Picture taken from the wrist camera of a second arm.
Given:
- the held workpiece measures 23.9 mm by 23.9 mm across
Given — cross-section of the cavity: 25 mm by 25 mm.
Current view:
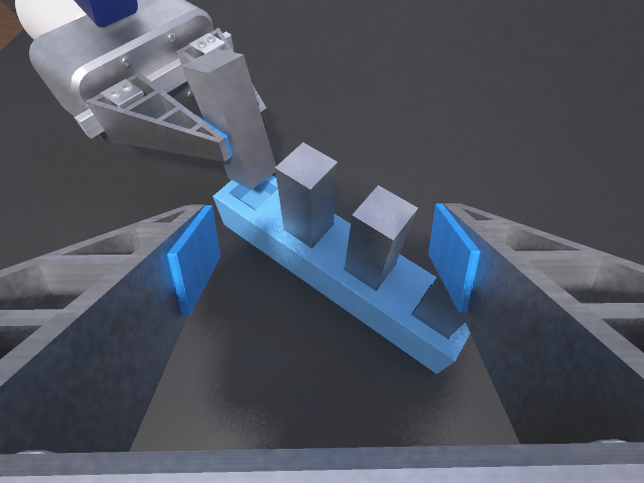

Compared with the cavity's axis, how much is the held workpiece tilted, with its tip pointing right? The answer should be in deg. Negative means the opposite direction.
6

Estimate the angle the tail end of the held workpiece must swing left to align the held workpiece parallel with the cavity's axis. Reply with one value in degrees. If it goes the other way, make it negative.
-6

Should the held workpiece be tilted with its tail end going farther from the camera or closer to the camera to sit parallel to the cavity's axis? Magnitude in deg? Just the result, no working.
closer, 14°

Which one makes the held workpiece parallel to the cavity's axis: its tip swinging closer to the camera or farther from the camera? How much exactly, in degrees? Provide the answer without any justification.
farther, 14°

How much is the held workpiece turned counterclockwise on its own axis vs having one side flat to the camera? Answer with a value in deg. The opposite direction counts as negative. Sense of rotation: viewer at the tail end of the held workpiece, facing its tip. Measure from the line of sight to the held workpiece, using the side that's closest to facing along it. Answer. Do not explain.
31

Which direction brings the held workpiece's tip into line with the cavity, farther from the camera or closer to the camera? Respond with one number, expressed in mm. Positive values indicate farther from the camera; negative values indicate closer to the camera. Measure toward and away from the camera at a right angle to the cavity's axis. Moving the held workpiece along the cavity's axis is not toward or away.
-2

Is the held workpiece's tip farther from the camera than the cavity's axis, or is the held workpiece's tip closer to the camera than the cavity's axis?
farther
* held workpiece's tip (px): (253, 174)
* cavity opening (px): (253, 190)
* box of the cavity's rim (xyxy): [228, 171, 278, 210]
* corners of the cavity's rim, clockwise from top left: (228, 193), (252, 171), (278, 188), (255, 210)
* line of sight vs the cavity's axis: 40°
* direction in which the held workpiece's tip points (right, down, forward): [0.13, 0.67, 0.74]
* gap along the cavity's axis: 14 mm
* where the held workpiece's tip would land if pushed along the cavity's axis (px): (256, 187)
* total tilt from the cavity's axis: 15°
